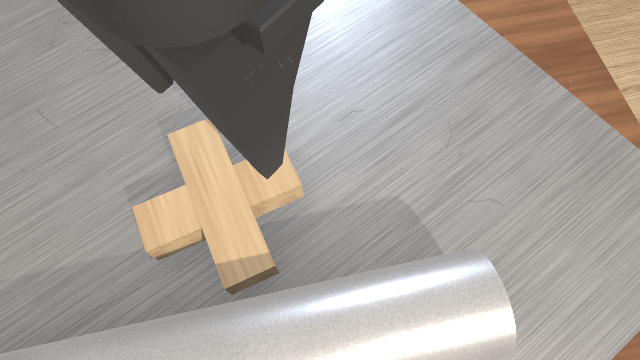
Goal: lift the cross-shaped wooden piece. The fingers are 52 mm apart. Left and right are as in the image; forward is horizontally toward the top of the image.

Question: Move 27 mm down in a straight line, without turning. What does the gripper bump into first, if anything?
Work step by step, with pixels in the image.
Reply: Path of the gripper's tip: [214, 126] to [230, 158]
Height above the table: 33 mm to 7 mm
After 21 mm, a finger hits the cross-shaped wooden piece at [278, 194].
Answer: The cross-shaped wooden piece
